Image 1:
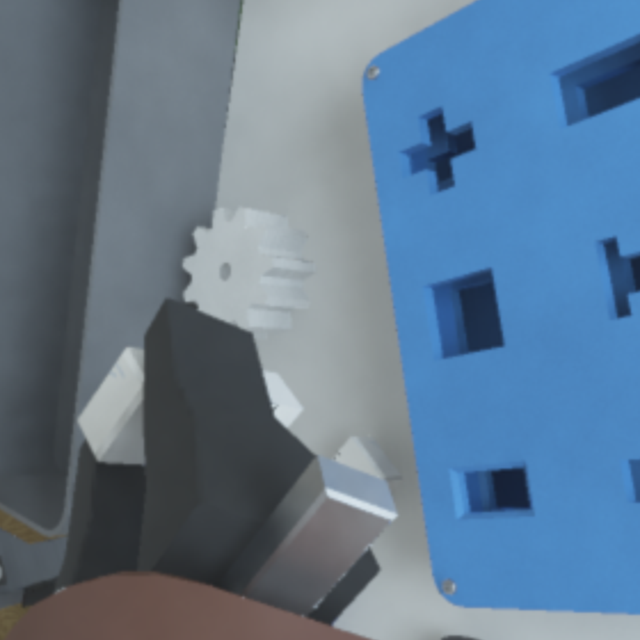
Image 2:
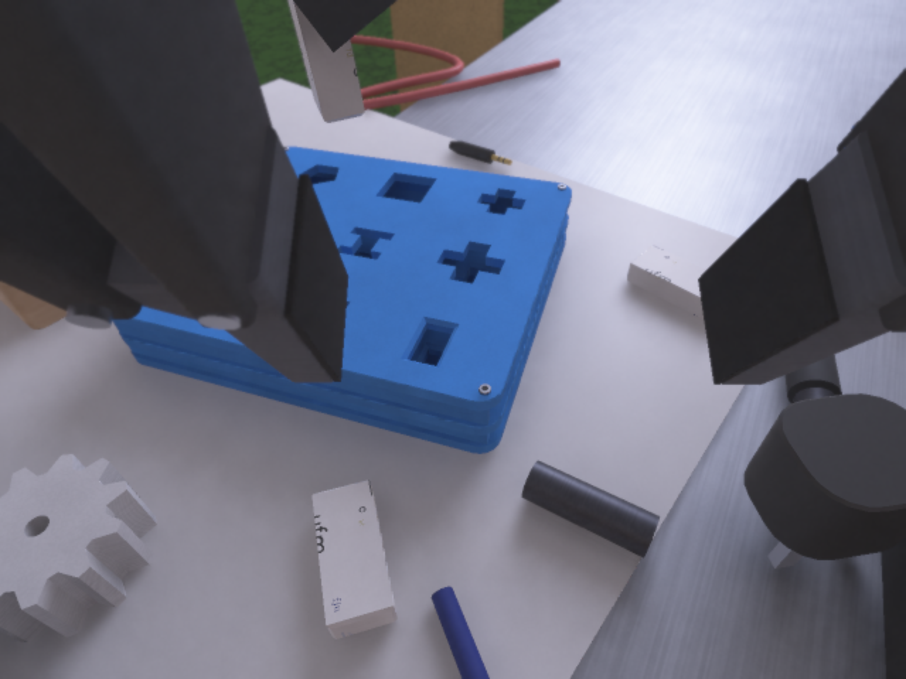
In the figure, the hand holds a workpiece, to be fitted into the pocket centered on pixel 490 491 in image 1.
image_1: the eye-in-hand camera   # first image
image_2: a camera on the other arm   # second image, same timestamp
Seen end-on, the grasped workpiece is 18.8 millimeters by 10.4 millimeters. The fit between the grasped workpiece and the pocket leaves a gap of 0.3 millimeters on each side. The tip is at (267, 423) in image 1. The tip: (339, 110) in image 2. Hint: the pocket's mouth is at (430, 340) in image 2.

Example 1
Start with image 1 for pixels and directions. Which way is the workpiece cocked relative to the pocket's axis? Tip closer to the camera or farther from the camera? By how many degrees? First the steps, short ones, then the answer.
Tip at (267, 423)
30 mm back along its center line: (160, 410)
If it were straight, that would be at (156, 426)
The difference has a component of 5.1 px closer to the camera
At about 3.36 px/mm, that's 5.1 / 3.36 = 1.5 mm
Its tail end leans asin(1.5 / 30) = 3° that way, so its tip points farther from the camera
Answer: 3 deg farther

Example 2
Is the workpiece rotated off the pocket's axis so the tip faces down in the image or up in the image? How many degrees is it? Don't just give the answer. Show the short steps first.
Tip at (267, 423)
30 mm back along its center line: (160, 410)
If it were straight, that would be at (156, 426)
The difference has a component of 15.7 px up in the image
At about 5.31 px/mm, that's 15.7 / 5.31 = 3.0 mm
Its tail end leans asin(3.0 / 30) = 6° that way, so its tip points down in the image
Answer: 6 deg down

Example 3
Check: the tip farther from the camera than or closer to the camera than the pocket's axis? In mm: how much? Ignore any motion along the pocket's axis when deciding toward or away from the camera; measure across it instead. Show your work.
Image 1: tip at (267, 423), pocket at (490, 491)
Image 2: tip at (339, 110), pocket at (430, 340)
Let g be the gap along the axis, d the offset away from image 1's camera, and s the offset downward in image 1
s ≈ -20.0 mm
In image 1 it looks 40.7 mm out along the axis: 0.51 g + 0.86 d + 0.07 s = 40.7
In image 2 it looks 62.4 mm out along the axis: 0.7 g - 0.64 d - 0.3 s = 62.4
Solving: g = 81.3 mm, d = 0.8 mm
Answer: 0.8 mm farther

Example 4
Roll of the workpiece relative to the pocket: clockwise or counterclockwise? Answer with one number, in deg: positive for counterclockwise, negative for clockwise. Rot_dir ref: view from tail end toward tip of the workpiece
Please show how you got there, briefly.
Across its tip, its midline runs from (245, 450) to (290, 394)
Matched to the pocket, that would run from (238, 427) to (298, 418)
So it's rolled about 37° counterclockwise
Answer: +37
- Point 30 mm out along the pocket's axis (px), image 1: (424, 500)
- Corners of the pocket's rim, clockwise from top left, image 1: (454, 473), (521, 467), (528, 510), (460, 513)
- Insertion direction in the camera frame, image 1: [0.78, 0.04, 0.63]
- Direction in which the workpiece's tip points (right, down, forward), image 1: [0.75, 0.14, 0.65]
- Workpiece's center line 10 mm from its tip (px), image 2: (329, 69)
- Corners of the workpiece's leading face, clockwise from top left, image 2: (319, 104), (349, 97), (361, 116), (328, 123)
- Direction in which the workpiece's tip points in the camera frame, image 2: [0.11, 0.75, 0.65]
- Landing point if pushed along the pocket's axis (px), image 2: (379, 330)
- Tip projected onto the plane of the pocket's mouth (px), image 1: (477, 416)

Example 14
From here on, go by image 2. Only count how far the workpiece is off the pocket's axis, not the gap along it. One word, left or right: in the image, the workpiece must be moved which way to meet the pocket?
right
